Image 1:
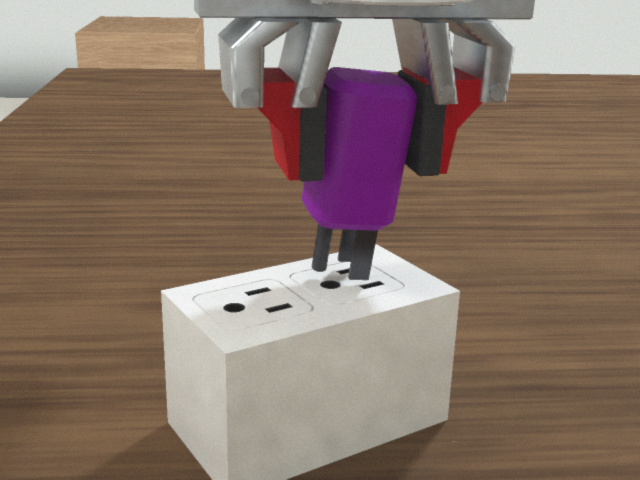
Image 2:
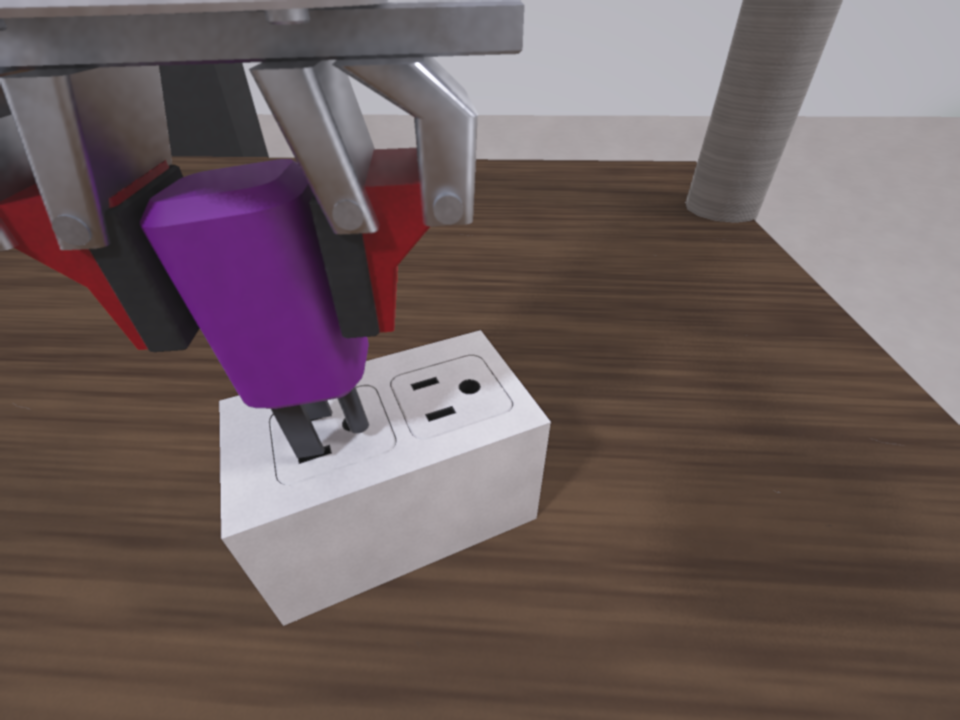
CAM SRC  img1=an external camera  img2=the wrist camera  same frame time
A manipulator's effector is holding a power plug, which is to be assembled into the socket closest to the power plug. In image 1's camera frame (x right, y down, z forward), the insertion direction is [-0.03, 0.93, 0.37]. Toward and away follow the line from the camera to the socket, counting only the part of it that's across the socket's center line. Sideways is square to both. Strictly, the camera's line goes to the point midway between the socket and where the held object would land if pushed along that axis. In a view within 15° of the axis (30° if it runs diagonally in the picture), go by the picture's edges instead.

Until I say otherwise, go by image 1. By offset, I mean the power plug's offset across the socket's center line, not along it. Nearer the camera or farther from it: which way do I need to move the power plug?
Nearer the camera.

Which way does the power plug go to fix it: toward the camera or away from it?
Toward the camera, 2.4 mm.

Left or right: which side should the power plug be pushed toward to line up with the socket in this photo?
right

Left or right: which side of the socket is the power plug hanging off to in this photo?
left

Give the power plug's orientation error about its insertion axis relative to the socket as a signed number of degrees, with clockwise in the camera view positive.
18°

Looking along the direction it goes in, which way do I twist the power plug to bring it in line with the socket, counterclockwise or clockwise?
Twist it 18° counterclockwise.

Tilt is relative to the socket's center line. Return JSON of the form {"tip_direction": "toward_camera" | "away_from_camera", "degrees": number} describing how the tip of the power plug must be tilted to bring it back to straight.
{"tip_direction": "toward_camera", "degrees": 2}

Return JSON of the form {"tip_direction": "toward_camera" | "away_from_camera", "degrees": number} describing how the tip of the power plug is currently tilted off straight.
{"tip_direction": "away_from_camera", "degrees": 2}
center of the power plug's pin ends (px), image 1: (336, 269)
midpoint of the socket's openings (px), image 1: (346, 280)
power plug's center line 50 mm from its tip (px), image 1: (363, 113)
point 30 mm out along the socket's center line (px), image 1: (350, 188)
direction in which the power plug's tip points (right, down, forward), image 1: [-0.15, 0.91, 0.39]
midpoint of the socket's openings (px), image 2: (331, 429)
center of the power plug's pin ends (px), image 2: (336, 431)
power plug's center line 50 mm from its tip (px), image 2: (252, 239)
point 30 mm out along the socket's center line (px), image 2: (301, 335)
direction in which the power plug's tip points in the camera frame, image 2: [0.12, 0.79, 0.60]
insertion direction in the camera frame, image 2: [0.01, 0.77, 0.64]
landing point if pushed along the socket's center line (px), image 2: (338, 438)
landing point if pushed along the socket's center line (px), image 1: (336, 277)

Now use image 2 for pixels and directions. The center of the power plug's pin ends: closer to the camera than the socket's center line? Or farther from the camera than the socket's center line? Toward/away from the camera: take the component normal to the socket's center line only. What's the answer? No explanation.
closer

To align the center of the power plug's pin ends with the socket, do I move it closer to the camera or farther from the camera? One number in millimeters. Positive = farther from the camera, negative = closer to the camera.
3.8
